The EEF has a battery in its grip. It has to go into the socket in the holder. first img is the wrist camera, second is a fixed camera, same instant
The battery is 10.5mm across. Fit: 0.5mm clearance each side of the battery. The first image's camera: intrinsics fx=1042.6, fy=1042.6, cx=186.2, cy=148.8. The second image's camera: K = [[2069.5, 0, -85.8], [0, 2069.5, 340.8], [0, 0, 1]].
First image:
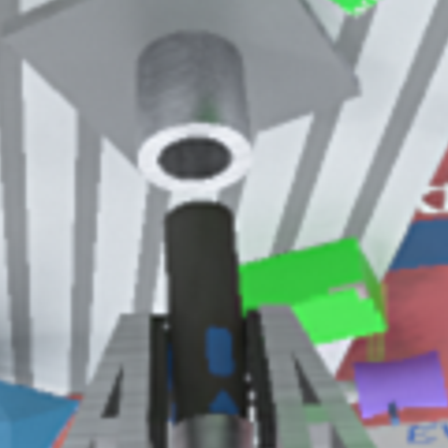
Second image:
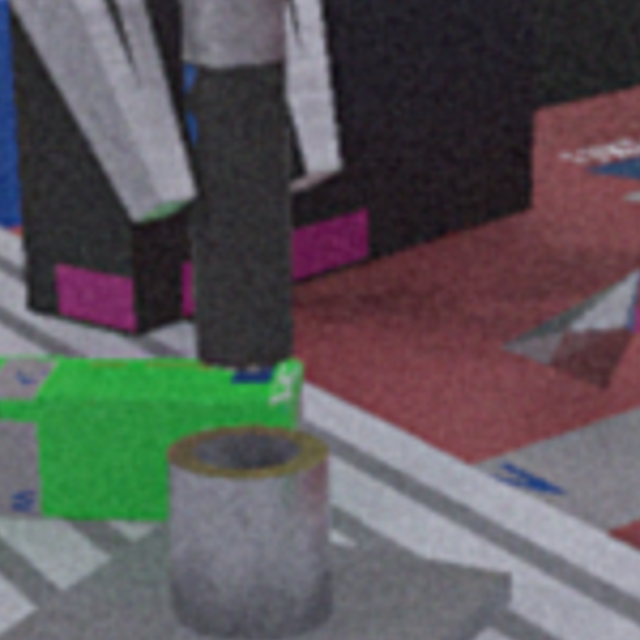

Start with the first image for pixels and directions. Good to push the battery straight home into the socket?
Yes. It's lined up and straight, so slide it straight in.
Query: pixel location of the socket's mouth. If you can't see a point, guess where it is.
(195, 159)
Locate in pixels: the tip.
(198, 217)
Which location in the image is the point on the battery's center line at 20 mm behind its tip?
(206, 342)
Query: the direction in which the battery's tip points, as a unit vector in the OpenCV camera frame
[-0.05, -0.80, 0.60]
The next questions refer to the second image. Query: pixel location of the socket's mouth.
(247, 451)
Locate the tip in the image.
(244, 358)
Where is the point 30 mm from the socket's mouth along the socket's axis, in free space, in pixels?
(239, 181)
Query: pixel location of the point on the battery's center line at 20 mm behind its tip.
(239, 175)
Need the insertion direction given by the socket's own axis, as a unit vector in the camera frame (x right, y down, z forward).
[0.07, 0.96, 0.28]
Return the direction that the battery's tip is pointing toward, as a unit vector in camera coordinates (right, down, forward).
[0.07, 0.96, 0.28]
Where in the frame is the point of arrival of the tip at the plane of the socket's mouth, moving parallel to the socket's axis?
(247, 451)
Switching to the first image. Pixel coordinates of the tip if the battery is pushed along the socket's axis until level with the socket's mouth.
(195, 159)
